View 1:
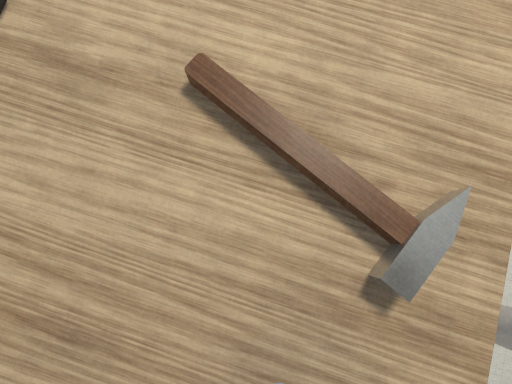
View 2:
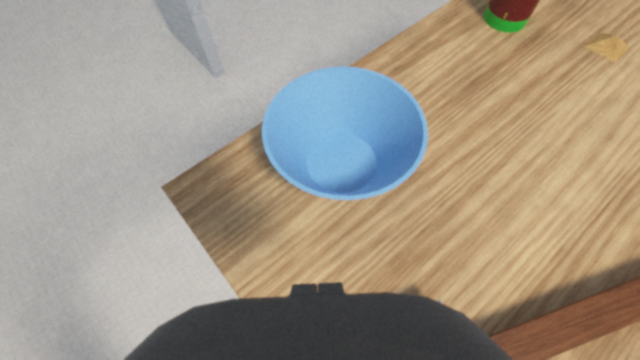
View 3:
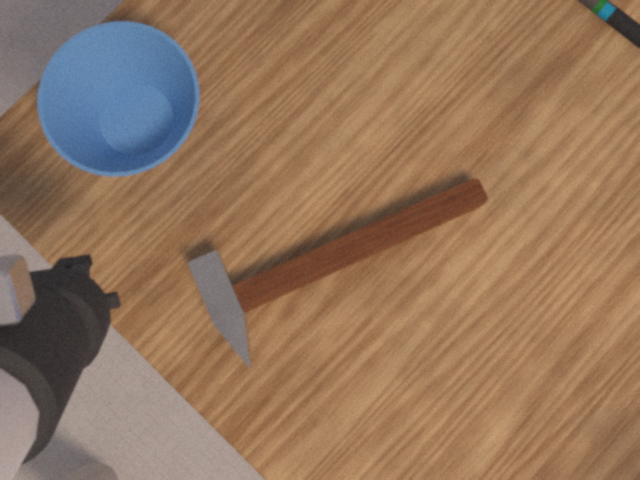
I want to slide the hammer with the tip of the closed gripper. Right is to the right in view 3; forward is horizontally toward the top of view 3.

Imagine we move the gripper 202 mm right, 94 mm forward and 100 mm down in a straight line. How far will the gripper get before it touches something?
All the way
